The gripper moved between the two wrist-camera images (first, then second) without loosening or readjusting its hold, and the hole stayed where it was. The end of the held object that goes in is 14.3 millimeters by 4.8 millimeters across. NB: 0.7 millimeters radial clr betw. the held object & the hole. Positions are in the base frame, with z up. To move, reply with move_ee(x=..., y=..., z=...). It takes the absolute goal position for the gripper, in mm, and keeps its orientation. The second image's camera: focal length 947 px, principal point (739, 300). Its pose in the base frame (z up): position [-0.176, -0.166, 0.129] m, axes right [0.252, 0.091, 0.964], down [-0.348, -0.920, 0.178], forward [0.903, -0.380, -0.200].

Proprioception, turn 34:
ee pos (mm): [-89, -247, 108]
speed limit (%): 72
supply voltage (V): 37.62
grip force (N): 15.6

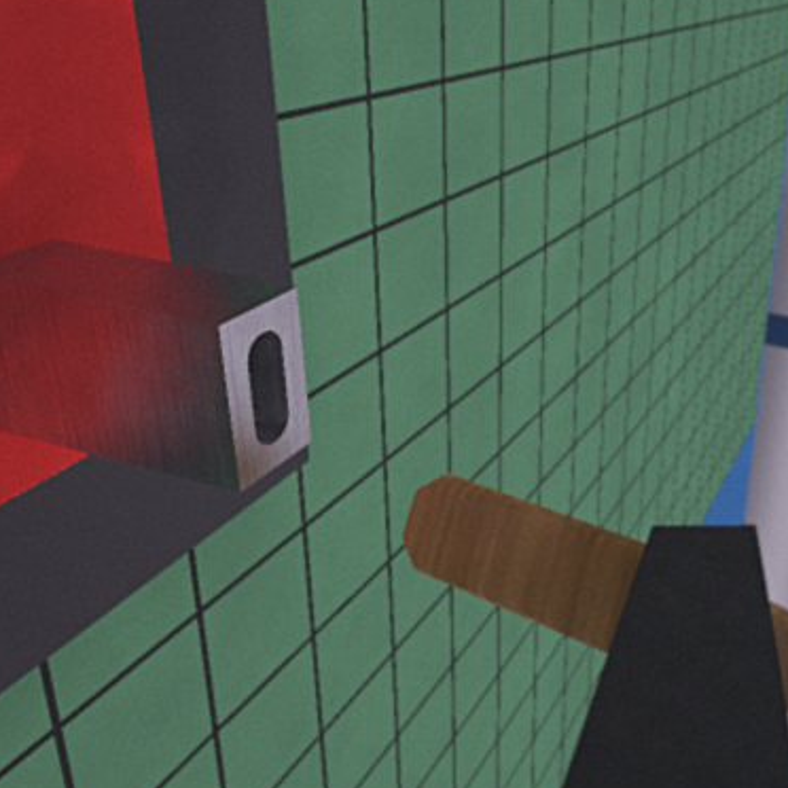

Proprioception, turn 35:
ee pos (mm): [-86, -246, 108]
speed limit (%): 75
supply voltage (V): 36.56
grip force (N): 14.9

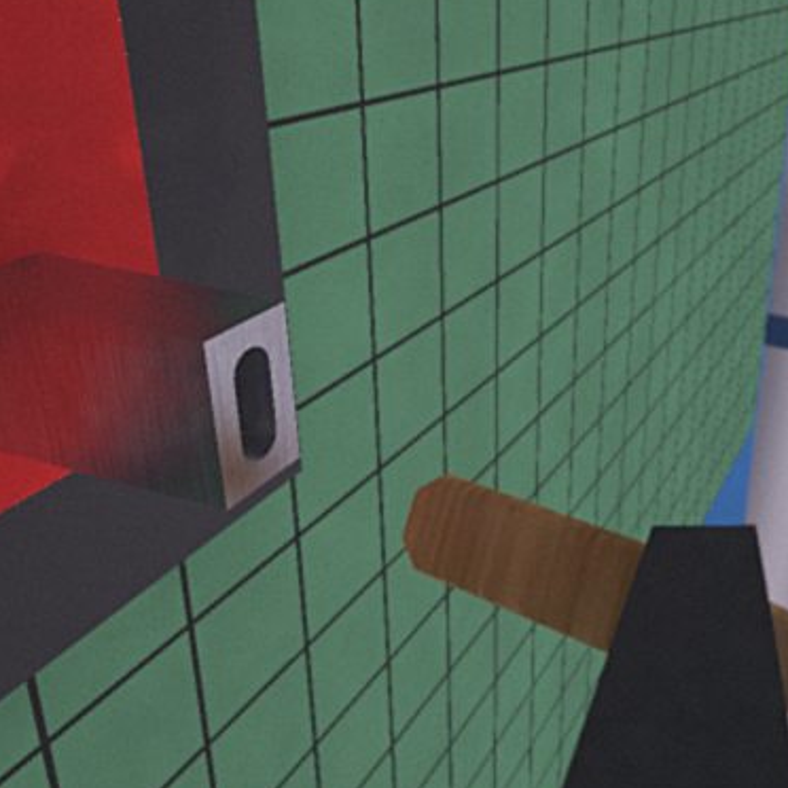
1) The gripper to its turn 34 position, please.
move_ee(x=-89, y=-247, z=108)

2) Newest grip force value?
14.9 N

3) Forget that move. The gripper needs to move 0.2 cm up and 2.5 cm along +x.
move_ee(x=-61, y=-246, z=110)
